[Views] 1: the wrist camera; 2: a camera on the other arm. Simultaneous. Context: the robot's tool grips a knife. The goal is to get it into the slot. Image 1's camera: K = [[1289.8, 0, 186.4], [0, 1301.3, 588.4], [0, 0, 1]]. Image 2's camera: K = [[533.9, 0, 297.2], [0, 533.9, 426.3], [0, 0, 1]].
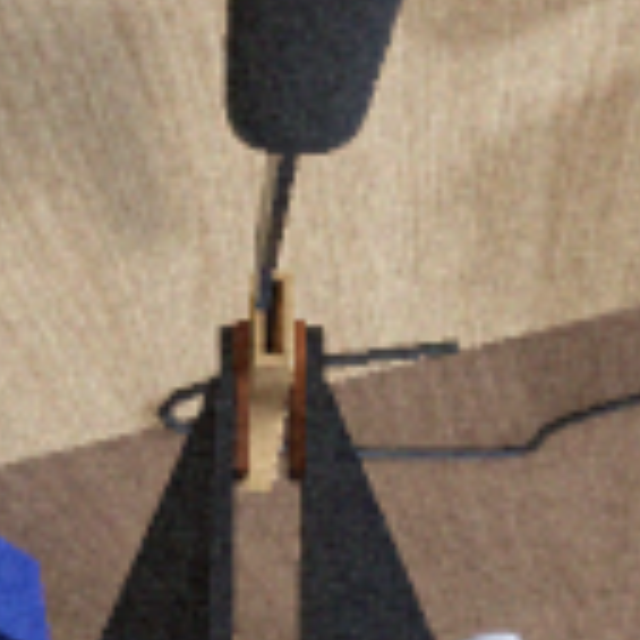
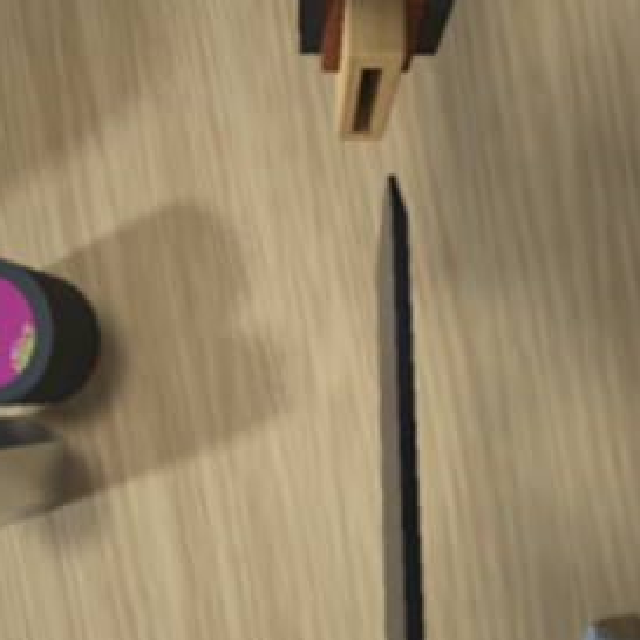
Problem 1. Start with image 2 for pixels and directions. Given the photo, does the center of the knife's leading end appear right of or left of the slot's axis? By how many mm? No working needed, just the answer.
2.7 mm right
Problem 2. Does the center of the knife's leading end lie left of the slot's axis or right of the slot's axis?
Right
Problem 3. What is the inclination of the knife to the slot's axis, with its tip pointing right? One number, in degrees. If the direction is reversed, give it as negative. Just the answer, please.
-1
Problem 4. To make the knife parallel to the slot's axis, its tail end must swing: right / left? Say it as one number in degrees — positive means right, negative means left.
-1
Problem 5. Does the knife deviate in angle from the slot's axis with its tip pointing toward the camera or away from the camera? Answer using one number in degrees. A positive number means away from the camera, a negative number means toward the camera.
10
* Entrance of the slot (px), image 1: (273, 316)
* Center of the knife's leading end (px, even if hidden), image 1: (259, 287)
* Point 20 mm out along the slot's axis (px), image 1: (281, 255)
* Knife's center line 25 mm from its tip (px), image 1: (268, 231)
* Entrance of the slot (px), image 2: (366, 103)
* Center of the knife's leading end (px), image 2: (389, 185)
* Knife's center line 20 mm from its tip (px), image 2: (393, 338)
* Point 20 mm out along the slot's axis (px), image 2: (366, 261)
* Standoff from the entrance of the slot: 10.6 mm
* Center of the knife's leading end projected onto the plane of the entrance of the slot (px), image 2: (389, 102)
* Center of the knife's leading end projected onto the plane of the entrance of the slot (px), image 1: (255, 318)
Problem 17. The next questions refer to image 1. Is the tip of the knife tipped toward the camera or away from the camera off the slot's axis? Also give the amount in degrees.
10° away
